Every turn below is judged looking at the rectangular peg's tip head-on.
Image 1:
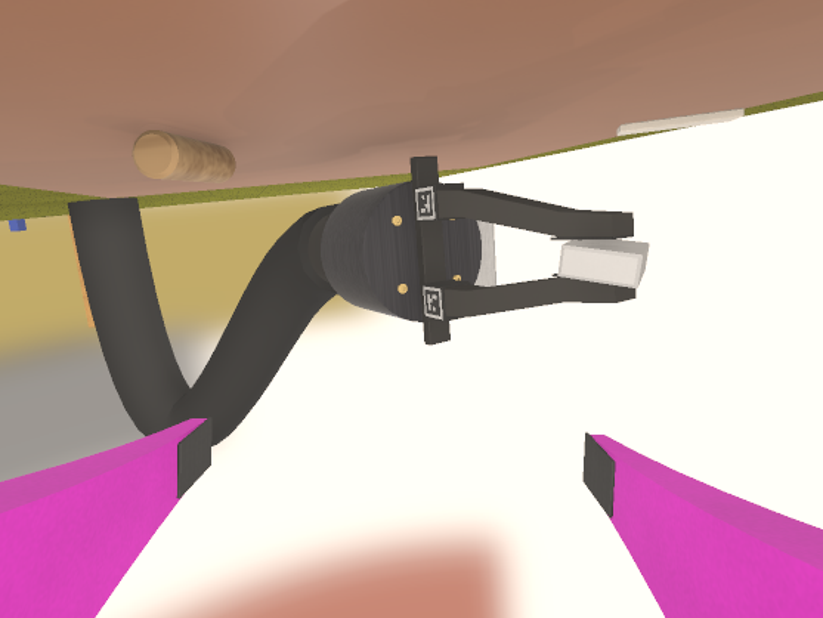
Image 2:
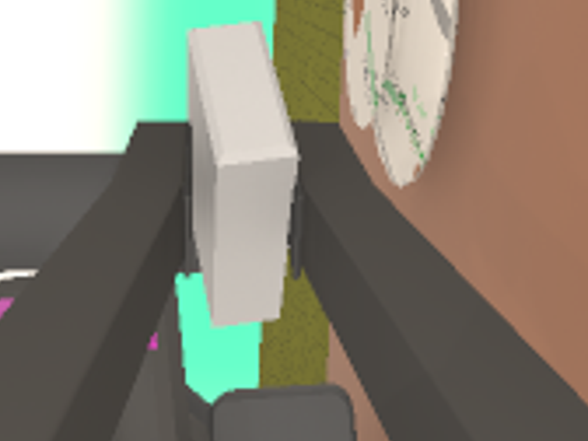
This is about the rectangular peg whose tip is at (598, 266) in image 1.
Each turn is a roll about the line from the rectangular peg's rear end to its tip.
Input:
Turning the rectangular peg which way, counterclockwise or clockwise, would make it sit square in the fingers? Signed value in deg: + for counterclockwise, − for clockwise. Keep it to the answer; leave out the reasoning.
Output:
10
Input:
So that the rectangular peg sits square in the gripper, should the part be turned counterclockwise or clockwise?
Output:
Counterclockwise
